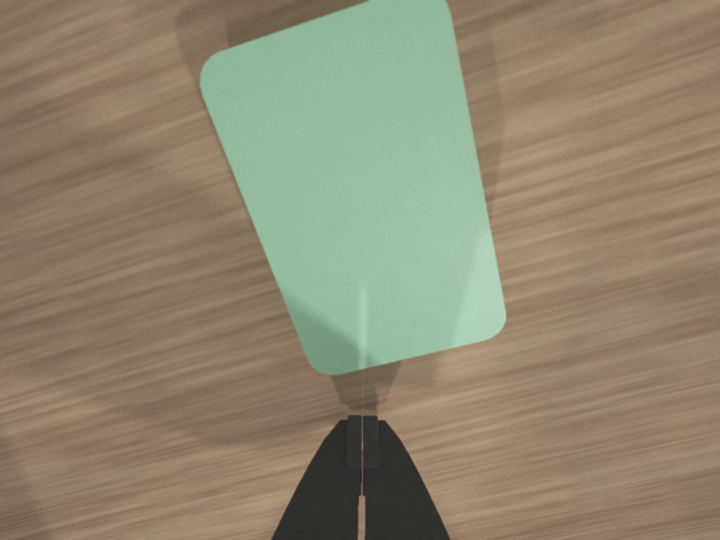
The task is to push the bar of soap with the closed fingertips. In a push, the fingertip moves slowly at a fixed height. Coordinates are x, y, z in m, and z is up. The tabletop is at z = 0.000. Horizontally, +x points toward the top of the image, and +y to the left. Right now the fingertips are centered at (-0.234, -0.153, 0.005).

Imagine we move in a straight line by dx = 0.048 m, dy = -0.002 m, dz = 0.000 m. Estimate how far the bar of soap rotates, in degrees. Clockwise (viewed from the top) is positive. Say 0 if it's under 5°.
0

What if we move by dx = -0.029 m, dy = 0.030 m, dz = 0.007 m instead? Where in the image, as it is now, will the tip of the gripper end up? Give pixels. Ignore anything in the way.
(275, 507)

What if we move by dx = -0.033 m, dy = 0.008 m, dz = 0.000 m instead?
(339, 499)

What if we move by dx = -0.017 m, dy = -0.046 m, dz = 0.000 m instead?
(493, 467)

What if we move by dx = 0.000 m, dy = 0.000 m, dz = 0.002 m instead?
(362, 432)
